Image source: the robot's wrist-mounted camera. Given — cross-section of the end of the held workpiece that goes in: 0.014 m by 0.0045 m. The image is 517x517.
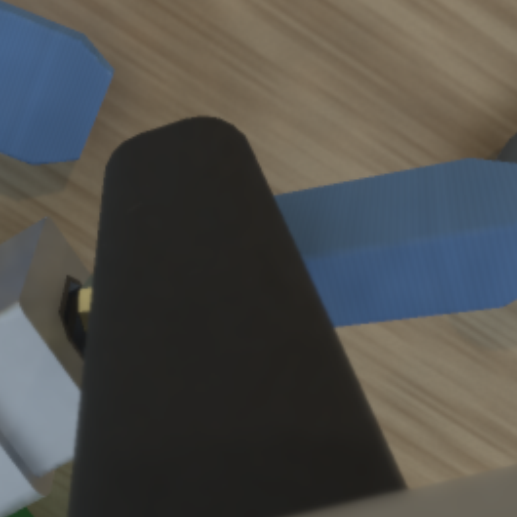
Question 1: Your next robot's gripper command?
Tilt the held workpiece's back end 18.8° up in the image and 11.5° farther from the camera, pivoting on its leading end. Twist it 2.9° counterclockwise, as seen from its back end. Shift the held workpiece 1.6 mm down in the image and 1.1 mm closer to the camera. Then push it straight in.
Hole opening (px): [78, 314]
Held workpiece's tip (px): [97, 287]
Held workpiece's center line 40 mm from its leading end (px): [451, 231]
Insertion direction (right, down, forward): [-0.83, 0.51, 0.22]
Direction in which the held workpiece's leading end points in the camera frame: [-0.88, 0.20, 0.43]
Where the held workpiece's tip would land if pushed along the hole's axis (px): [74, 301]
